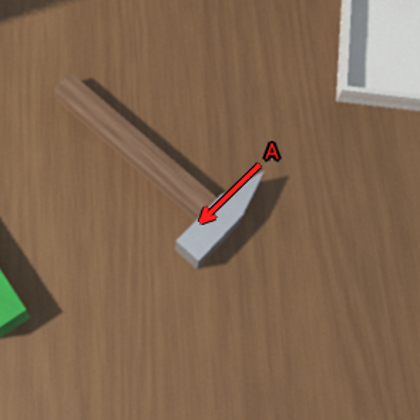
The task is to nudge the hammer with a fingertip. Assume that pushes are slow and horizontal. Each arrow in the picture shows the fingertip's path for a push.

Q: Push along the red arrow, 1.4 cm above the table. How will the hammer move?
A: It slides along with almost no turn.
